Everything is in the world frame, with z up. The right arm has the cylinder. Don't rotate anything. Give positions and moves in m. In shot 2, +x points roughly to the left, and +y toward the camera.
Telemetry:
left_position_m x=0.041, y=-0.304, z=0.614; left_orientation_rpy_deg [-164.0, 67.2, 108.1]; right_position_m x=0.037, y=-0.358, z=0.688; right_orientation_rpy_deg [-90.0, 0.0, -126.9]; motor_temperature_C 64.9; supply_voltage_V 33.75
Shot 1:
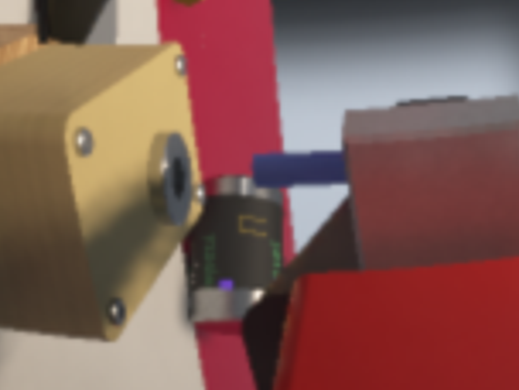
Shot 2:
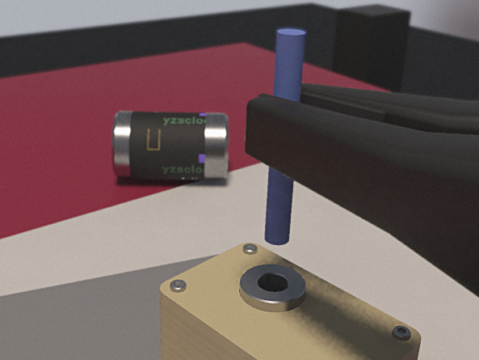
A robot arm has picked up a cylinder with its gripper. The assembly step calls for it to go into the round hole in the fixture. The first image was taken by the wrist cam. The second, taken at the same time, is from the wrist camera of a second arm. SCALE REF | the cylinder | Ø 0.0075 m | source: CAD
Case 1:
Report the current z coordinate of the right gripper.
0.688 m
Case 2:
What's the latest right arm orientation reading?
[-90.0, 0.0, -126.9]
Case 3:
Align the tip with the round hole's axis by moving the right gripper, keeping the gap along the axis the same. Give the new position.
x=0.037, y=-0.361, z=0.688
